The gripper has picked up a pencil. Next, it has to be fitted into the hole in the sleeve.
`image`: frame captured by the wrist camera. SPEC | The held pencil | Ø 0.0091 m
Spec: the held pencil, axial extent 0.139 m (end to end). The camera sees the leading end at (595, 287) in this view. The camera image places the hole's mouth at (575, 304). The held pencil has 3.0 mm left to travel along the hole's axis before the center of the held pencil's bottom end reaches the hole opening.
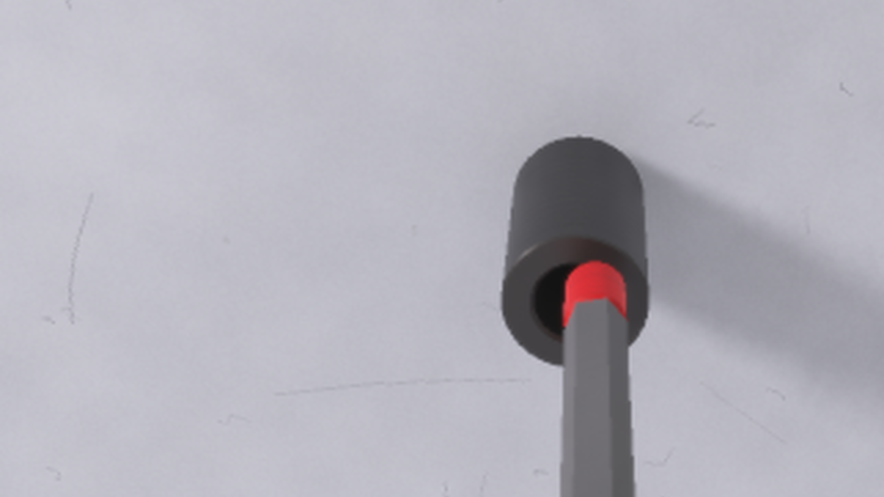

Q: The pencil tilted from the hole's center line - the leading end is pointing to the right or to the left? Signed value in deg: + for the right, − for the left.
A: -0.4

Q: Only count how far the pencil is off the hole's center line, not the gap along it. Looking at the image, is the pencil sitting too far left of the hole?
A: No

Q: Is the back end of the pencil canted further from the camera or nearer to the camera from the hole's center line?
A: Nearer

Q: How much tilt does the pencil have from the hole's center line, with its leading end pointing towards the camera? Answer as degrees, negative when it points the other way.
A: -3.4

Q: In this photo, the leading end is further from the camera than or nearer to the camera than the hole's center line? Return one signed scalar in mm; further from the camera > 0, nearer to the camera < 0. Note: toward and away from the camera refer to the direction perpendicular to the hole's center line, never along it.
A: -4

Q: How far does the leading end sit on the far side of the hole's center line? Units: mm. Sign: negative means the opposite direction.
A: -4

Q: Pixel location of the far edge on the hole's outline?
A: (574, 340)

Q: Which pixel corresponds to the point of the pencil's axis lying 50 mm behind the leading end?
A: (596, 442)

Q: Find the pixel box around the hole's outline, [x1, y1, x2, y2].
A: [533, 266, 616, 340]

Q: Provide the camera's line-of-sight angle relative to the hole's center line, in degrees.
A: 26.6°

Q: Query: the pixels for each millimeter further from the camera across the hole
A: 5.8

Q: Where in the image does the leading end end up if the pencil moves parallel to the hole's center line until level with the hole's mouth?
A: (595, 279)

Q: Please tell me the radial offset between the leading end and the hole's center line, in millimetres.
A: 5 mm
